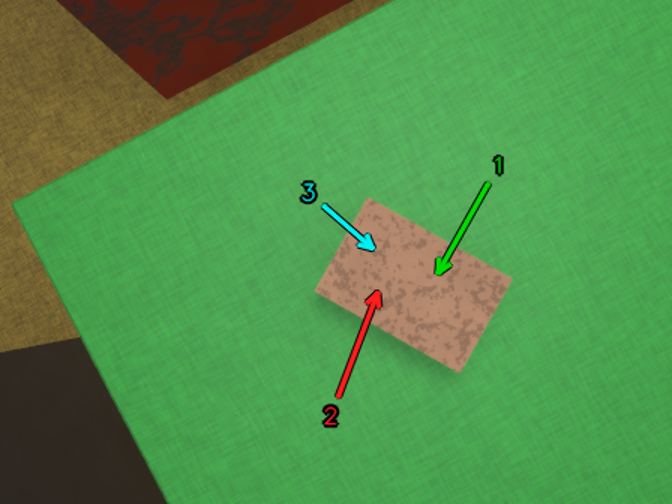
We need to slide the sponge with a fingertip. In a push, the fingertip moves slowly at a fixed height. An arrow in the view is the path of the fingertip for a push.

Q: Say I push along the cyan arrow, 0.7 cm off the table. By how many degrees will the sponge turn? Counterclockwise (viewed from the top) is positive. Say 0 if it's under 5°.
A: 0
